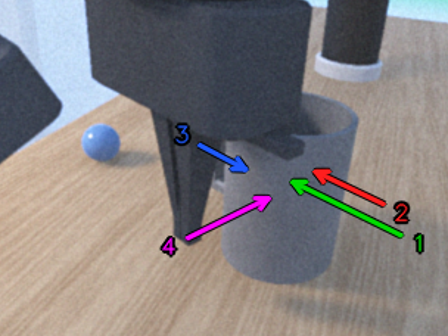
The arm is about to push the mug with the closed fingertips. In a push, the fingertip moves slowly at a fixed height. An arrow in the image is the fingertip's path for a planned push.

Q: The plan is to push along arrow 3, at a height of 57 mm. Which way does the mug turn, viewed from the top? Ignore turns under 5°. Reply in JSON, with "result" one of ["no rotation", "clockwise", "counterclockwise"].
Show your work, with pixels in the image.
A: The push goes from (199, 145) to (245, 169).
In the image, it goes mostly right.
The center of mass is at (275, 188). Projected to the push's height, it's at (278, 164).
The push's line passes below the center of mass.
Pushing right, below the center of mass, turns it counterclockwise.
Answer: {"result": "counterclockwise"}
